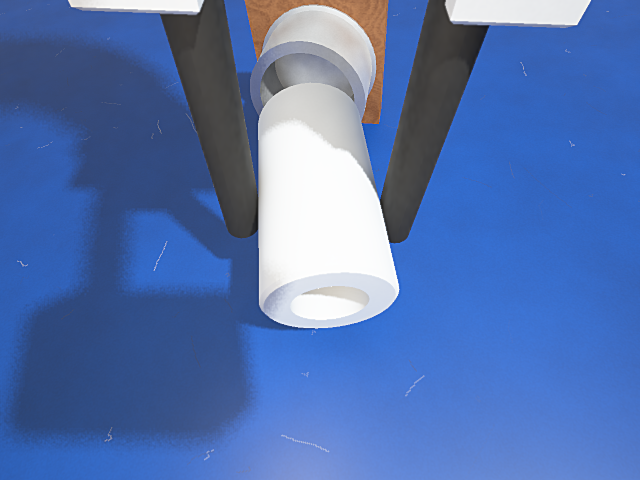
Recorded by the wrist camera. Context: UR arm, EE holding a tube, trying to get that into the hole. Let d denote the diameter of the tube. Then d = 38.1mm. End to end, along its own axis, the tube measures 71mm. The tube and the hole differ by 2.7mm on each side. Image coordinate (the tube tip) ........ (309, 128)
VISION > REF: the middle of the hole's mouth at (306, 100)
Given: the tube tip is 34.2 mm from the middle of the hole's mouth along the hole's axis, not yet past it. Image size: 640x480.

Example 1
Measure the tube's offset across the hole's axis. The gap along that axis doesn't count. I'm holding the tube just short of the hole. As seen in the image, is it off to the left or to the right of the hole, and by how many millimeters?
To the right, 5 mm
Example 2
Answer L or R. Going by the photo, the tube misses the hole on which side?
R
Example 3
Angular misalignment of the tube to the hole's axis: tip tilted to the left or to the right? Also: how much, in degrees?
16° left
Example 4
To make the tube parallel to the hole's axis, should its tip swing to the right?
Yes
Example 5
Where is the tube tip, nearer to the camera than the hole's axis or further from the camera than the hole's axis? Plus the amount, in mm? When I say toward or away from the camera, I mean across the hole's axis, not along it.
14 mm nearer
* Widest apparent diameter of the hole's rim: 98 px
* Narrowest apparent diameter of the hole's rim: 82 px
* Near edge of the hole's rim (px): (320, 57)
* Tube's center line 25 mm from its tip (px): (315, 178)
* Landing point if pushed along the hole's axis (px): (325, 78)
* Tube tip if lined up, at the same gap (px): (289, 150)
